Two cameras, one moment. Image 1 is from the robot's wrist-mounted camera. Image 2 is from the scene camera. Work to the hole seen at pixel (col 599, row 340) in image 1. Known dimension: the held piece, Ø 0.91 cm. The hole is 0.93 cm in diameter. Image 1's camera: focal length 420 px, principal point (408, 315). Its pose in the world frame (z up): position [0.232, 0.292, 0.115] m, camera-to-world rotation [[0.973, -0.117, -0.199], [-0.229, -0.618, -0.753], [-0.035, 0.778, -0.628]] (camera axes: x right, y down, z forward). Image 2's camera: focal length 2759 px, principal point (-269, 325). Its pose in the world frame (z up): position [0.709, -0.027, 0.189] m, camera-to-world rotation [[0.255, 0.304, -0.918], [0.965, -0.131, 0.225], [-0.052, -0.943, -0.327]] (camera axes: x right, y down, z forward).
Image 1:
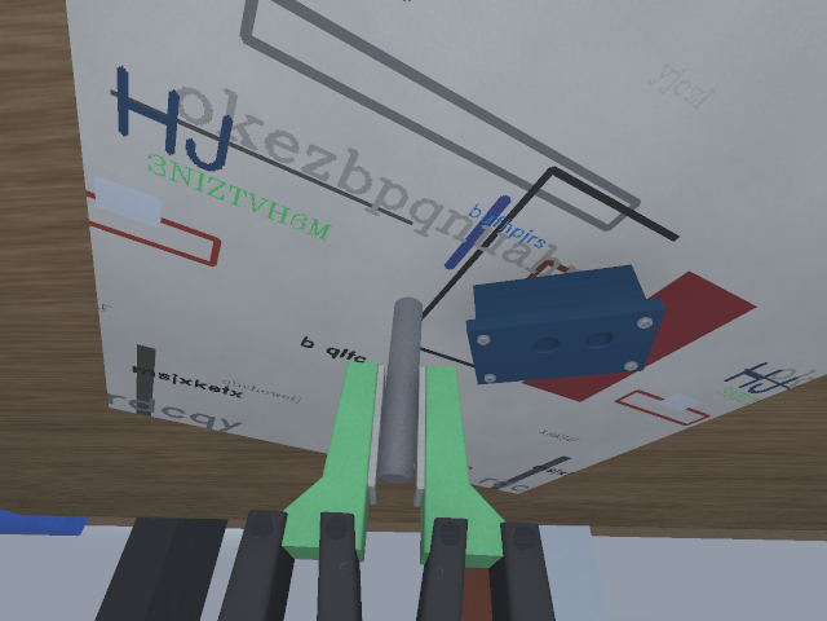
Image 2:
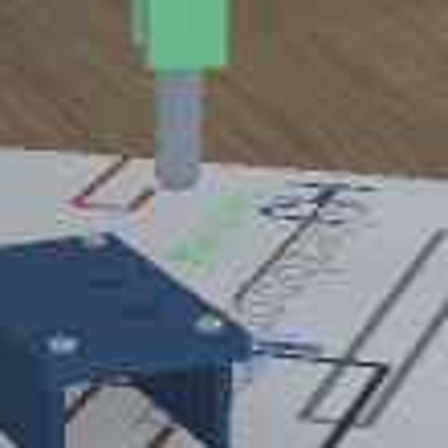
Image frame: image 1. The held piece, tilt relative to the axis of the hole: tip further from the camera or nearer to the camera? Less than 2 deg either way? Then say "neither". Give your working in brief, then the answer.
If it were straight, the held piece would be seen about 49° from end-on
It's seen about 48° from end-on
Its rear end leans 49 - 48 = 1° nearer to the camera, so its tip points further from the camera
=> neither

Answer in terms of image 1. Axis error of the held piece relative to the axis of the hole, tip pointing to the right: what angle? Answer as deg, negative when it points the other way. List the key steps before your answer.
Tip at (408, 303)
50 mm back along its center line: (396, 453)
If it were straight, that would be at (401, 456)
The difference has a component of 3.5 px to the left
At about 3.87 px/mm, that's 3.5 / 3.87 = 0.9 mm
Its rear end leans asin(0.9 / 50) = 1° that way, so its tip points to the right
=> 1

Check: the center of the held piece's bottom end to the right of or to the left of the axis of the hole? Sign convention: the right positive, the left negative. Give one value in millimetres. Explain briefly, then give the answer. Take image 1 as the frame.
Tip at (408, 303), hole at (599, 340)
Gap along the axis ≈ 2.4 mm
Pushed straight in, it lands at (409, 297)
Its miss has a component of 182.0 px to the left
Scale that way ≈ 2.98 px/mm
Offset = 182.0 / 2.98 = 61.1 mm
=> -61.1

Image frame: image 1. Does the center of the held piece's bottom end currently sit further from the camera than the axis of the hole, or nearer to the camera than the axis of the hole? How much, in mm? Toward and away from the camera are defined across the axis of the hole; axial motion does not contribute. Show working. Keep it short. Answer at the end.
Image 1: tip at (408, 303), hole at (599, 340)
Image 2: tip at (177, 185), hole at (133, 311)
Let g be the gap along the axis, d the offset away from image 1's camera, and s the offset to the right in image 1
s ≈ -61.1 mm
In image 1 it looks -25.4 mm out along the axis: 0.84 g + 0.53 d + 0.12 s = -25.4
In image 2 it looks 9.0 mm across the axis (right is positive): -0.91 d + 0.42 s = 9.0
Solving: g = 2.5 mm, d = -38.1 mm
=> 38.1 mm nearer

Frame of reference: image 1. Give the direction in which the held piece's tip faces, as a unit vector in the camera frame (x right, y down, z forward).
[0.06, -0.76, 0.65]

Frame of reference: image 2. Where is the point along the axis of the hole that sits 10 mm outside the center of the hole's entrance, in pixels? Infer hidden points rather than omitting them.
(133, 258)

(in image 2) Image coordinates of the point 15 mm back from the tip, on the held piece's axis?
(179, 114)

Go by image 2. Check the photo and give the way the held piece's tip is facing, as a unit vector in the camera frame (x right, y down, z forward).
[0.03, 0.95, 0.30]

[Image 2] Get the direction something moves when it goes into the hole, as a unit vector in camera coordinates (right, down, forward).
[0.05, 0.94, 0.33]

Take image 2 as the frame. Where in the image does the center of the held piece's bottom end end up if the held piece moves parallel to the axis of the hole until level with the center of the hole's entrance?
(177, 197)

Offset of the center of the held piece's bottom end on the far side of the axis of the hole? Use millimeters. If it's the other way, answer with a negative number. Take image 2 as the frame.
71.6

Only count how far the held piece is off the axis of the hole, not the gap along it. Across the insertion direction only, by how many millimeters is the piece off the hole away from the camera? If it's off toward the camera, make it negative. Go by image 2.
+71.6 mm
